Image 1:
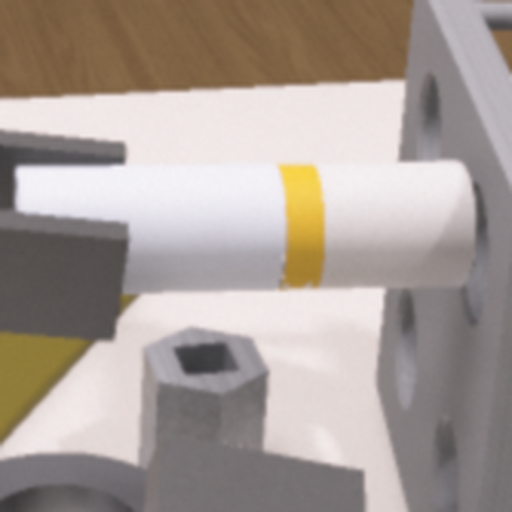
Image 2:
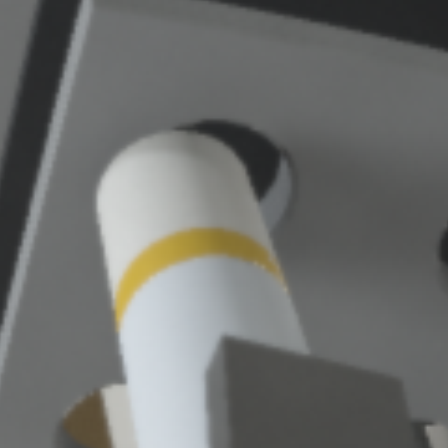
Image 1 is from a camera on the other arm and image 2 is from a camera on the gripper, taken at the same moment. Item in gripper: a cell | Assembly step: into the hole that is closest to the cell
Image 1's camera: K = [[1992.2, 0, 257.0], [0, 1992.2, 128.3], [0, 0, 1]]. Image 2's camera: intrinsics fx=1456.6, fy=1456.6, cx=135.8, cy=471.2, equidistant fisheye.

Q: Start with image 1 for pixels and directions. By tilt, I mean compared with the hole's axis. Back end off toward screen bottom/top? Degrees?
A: Toward screen bottom, 2.1°
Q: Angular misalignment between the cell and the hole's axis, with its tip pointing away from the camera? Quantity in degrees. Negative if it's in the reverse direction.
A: 3.2
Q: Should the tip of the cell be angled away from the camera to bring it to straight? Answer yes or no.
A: no
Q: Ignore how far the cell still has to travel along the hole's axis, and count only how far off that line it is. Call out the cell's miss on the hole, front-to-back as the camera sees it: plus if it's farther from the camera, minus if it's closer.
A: -2.5 mm
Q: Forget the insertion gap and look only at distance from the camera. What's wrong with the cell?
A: Too close to the camera.
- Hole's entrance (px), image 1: [472, 253]
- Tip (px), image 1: [461, 223]
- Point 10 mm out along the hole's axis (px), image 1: [406, 252]
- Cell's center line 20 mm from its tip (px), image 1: [327, 226]
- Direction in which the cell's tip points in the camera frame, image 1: [0.99, -0.01, 0.16]
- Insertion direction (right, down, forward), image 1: [0.99, 0.02, 0.10]
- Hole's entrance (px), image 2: [211, 195]
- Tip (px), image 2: [173, 197]
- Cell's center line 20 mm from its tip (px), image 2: [197, 290]
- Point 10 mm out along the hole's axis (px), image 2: [222, 242]
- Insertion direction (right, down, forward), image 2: [-0.09, -0.69, 0.71]
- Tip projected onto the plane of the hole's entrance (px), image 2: [171, 187]
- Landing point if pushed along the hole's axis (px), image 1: [476, 224]
